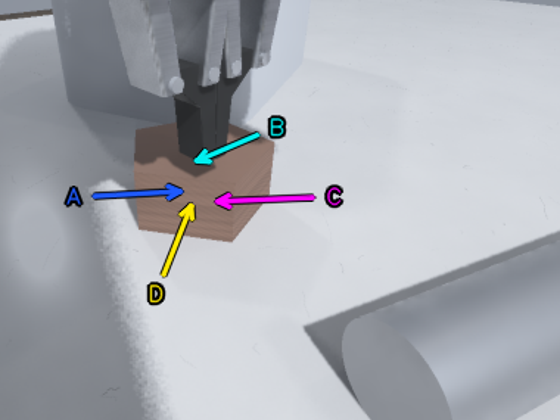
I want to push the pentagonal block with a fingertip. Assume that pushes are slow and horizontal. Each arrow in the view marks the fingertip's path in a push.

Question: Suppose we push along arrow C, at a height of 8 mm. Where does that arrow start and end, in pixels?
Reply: From (312, 197) to (217, 201)

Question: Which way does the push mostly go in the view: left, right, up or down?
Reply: left

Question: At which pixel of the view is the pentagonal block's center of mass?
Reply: (198, 174)

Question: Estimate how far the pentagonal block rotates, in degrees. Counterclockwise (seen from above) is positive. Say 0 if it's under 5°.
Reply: -16
